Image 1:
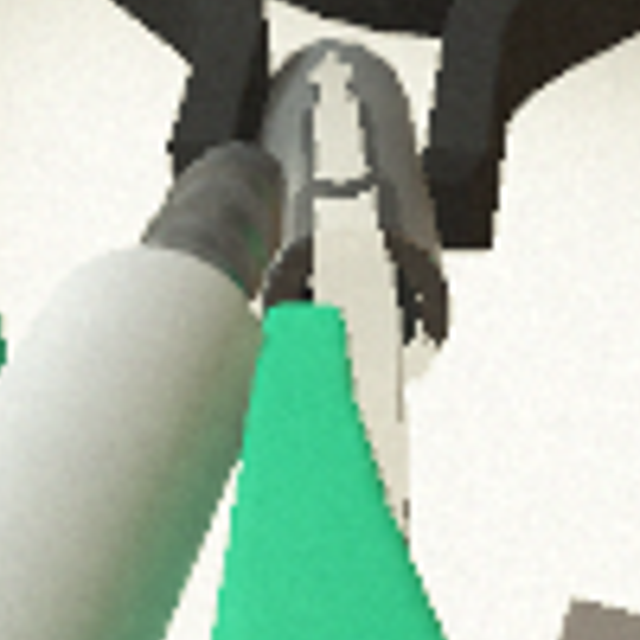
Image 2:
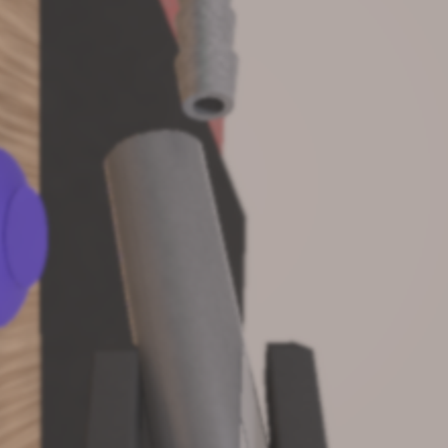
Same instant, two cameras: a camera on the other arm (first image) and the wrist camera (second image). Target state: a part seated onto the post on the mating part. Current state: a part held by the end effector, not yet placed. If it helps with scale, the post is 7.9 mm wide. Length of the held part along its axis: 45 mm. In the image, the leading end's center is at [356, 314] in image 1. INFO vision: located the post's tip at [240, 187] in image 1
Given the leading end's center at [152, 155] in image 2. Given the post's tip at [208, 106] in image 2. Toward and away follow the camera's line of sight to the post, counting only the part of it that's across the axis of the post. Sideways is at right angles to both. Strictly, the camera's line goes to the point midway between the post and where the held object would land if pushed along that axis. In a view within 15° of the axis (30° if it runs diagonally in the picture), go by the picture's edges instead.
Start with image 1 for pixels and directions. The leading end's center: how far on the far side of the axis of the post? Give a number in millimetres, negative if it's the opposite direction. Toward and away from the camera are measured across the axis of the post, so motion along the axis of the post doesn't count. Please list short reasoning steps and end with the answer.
Image 1: leading end at [356, 314], post at [240, 187]
Image 2: leading end at [152, 155], post at [208, 106]
Let g be the gap along the axis, d the offset away from image 1's camera, and s the offset to the right in image 1
s ≈ 10.1 mm
In image 1 it looks -4.0 mm out along the axis: 0.38 g - 0.92 d + 0.07 s = -4.0
In image 2 it looks 6.0 mm out along the axis: 0.83 g + 0.52 d + 0.2 s = 6.0
Solving: g = 1.3 mm, d = 5.6 mm
=> 5.6

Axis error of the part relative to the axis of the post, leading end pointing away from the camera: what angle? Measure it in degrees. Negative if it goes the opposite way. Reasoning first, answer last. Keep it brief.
Leading end at [356, 314]
30 mm back along its center line: [342, 179]
If it were straight, that would be at [409, 163]
The difference has a component of 38.5 px away from the camera
At about 12.18 px/mm, that's 38.5 / 12.18 = 3.2 mm
Its back end leans asin(3.2 / 30) = 6° that way, so its leading end points toward the camera
=> -6

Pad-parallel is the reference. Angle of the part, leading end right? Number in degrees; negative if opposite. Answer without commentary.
10

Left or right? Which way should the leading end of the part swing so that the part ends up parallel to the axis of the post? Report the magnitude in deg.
Left, 8°
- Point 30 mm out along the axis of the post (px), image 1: [311, 52]
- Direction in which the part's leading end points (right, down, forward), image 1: [0.12, 0.28, -0.95]
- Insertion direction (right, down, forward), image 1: [-0.06, 0.32, -0.95]
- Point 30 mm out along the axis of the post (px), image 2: [216, 352]
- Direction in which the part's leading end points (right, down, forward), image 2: [-0.17, -0.88, 0.44]
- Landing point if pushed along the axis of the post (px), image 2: [152, 147]
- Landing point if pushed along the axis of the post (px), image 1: [353, 321]
